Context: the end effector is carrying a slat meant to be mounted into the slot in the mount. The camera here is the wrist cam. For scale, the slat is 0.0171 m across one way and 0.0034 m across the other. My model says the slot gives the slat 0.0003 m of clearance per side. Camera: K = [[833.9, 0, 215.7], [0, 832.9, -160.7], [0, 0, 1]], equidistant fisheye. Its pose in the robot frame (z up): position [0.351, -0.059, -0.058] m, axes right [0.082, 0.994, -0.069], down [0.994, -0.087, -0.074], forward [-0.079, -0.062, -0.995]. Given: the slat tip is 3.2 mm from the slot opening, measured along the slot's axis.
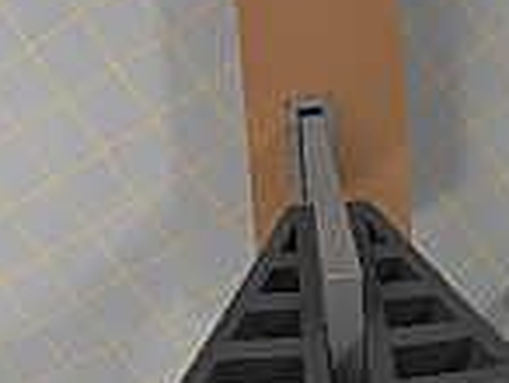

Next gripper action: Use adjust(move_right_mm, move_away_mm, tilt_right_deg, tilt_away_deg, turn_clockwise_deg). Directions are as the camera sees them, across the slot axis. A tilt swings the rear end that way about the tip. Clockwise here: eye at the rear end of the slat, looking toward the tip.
adjust(0.0, 0.1, 0, 0, 0)

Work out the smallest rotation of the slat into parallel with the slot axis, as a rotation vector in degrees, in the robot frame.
[0, 0, 0]

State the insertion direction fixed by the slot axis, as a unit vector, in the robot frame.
[0.00, 0.00, -1.00]

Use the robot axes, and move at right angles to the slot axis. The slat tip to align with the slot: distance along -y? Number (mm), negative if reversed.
0.0
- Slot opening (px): [314, 161]
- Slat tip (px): [315, 167]
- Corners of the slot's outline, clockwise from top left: [298, 110], [323, 108], [329, 210], [305, 212]
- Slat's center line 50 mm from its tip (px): [340, 316]
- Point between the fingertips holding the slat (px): [328, 229]
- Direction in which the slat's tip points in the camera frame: [0.06, 0.07, 1.00]
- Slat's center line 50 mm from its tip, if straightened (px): [337, 316]
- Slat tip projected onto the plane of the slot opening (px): [314, 160]
